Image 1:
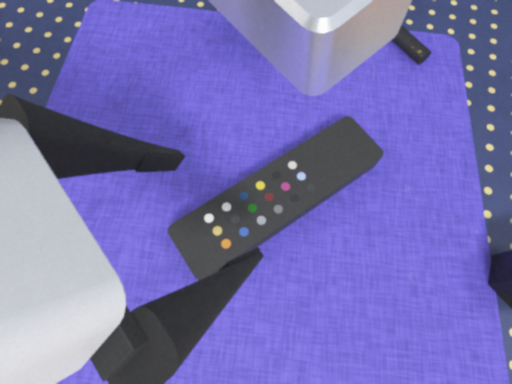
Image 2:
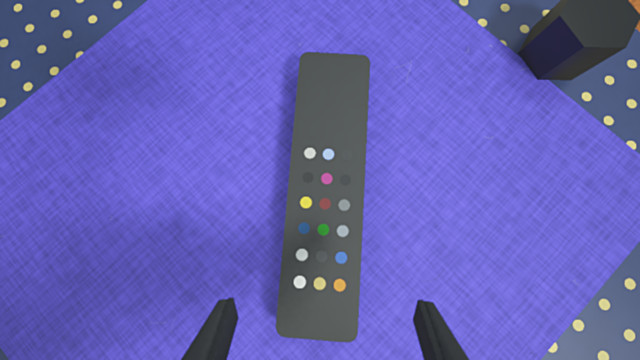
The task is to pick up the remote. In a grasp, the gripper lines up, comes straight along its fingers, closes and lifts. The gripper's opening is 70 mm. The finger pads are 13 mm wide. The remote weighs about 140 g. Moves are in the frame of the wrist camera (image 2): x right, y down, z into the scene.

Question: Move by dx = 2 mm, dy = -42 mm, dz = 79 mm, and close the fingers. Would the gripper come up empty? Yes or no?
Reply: No
